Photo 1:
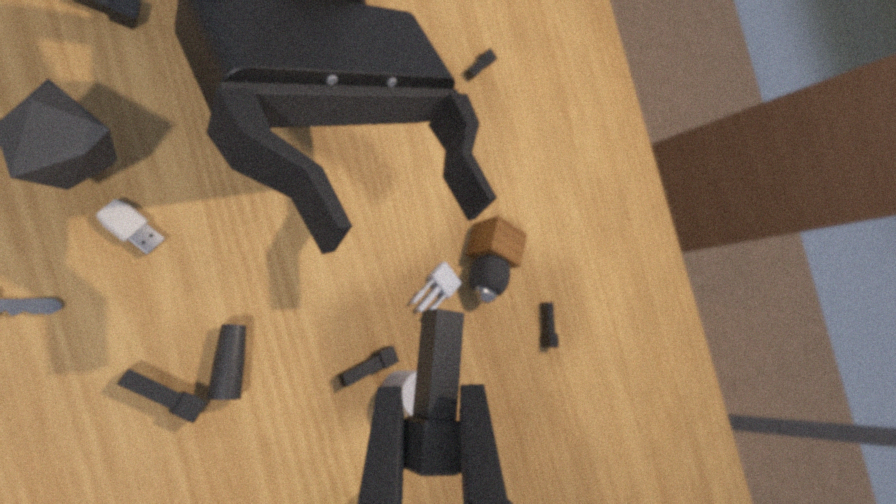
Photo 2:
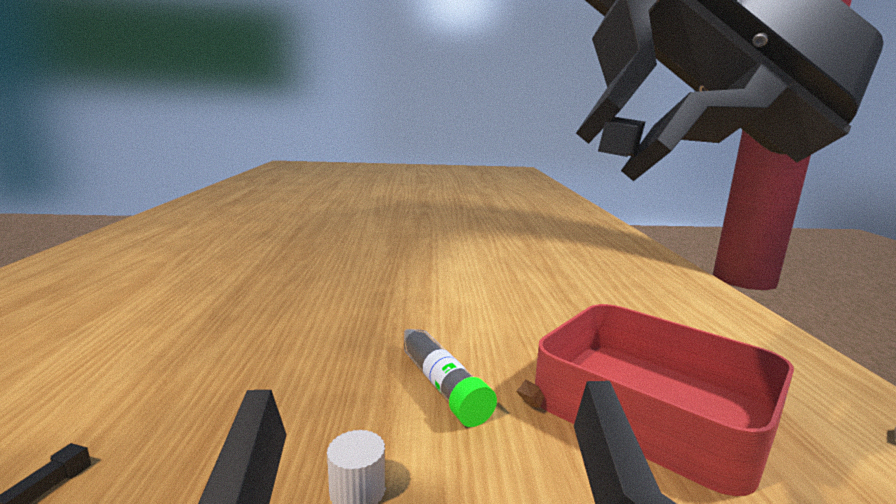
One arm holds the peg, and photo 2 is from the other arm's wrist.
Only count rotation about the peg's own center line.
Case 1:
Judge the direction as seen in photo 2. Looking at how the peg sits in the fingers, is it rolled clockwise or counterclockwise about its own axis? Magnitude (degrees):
counterclockwise, 29.1°

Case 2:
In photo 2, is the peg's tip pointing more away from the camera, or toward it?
toward

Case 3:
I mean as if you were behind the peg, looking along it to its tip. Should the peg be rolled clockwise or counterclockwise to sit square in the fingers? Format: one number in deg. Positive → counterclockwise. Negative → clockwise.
29.1
